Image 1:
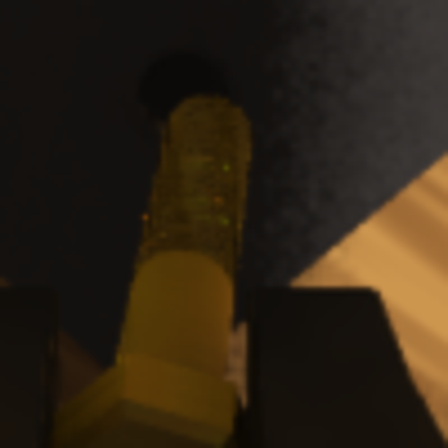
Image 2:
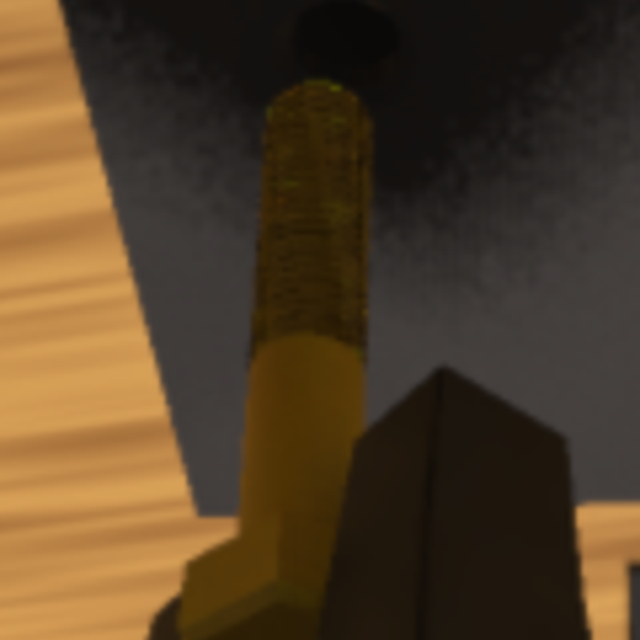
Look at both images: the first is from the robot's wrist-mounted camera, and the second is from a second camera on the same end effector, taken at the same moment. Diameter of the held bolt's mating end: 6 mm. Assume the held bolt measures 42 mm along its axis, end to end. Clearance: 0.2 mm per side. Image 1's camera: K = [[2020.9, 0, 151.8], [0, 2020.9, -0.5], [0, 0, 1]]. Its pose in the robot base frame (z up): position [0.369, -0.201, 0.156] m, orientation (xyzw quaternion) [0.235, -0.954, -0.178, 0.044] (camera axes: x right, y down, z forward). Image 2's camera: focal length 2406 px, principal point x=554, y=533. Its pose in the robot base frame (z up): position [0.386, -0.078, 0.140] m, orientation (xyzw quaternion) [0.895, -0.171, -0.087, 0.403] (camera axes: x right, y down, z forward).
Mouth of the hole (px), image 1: x=183, y=101
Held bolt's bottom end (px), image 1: x=208, y=134
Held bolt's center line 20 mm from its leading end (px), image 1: x=184, y=280
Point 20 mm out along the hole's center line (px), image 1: x=188, y=237
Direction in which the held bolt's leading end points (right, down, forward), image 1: [0.09, -0.36, 0.93]
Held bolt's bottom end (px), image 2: x=318, y=124
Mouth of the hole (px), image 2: x=345, y=54
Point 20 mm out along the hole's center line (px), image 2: x=316, y=294
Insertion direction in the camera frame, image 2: [0.02, -0.75, 0.66]
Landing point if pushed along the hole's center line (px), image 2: x=325, y=69
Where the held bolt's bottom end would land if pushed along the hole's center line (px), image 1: x=207, y=104
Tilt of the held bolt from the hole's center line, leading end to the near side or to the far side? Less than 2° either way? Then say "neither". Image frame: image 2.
Far side
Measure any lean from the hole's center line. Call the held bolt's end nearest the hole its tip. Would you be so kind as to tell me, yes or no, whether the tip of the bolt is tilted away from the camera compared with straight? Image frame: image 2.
Yes
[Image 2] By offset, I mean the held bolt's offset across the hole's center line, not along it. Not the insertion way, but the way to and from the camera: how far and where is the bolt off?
1.3 mm too far from the camera
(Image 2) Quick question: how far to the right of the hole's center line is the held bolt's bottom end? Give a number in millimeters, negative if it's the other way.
-1.0
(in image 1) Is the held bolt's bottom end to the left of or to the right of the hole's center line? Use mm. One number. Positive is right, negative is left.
+1.6
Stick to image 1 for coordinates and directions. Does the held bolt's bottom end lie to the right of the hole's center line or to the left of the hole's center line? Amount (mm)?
1.6 mm right
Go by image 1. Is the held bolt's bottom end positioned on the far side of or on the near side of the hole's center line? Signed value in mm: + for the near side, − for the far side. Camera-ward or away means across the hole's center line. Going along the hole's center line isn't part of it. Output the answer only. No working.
-0.3
